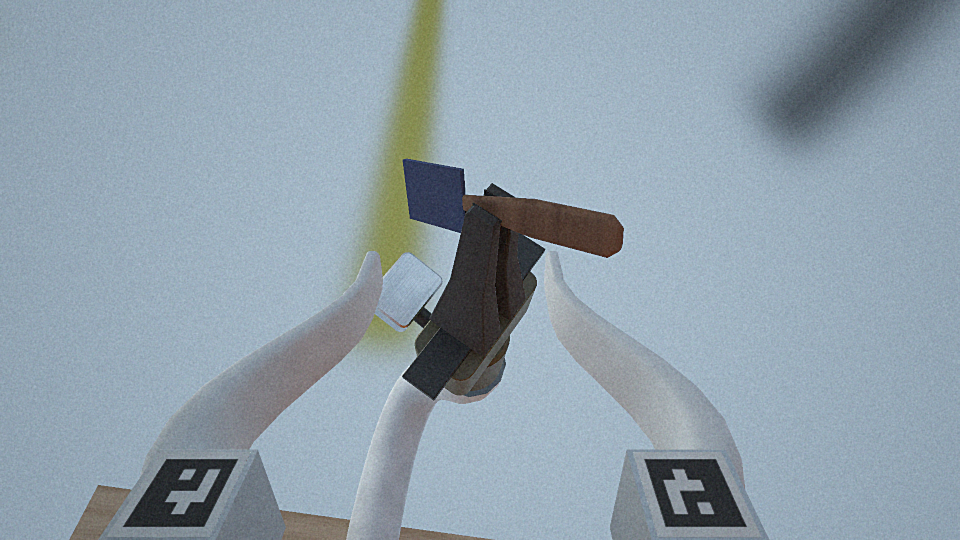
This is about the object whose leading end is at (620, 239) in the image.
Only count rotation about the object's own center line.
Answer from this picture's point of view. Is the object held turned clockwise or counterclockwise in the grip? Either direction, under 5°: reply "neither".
Clockwise
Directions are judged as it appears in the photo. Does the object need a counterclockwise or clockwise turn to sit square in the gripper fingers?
Counterclockwise
